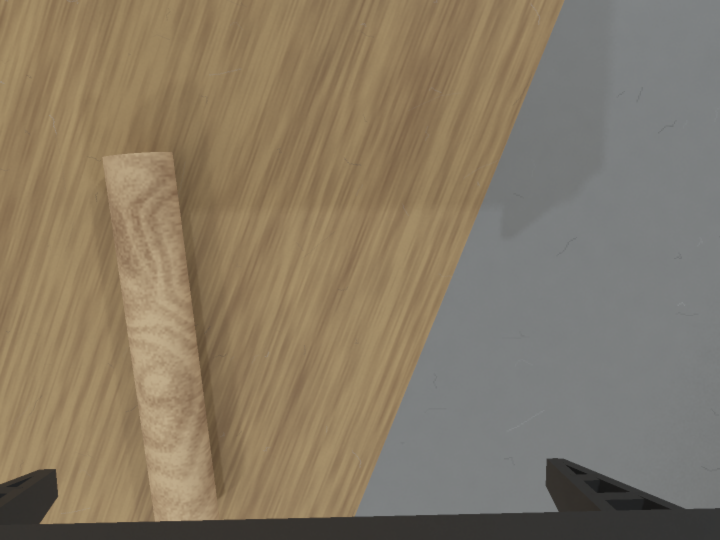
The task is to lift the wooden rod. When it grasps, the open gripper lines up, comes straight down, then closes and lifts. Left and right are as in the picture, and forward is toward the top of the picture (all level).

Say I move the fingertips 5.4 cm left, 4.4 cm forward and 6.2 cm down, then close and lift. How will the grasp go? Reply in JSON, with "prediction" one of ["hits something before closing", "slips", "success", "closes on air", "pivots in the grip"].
{"prediction": "closes on air"}

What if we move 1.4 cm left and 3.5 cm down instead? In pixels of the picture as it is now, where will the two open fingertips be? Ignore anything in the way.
(63, 422) and (457, 414)
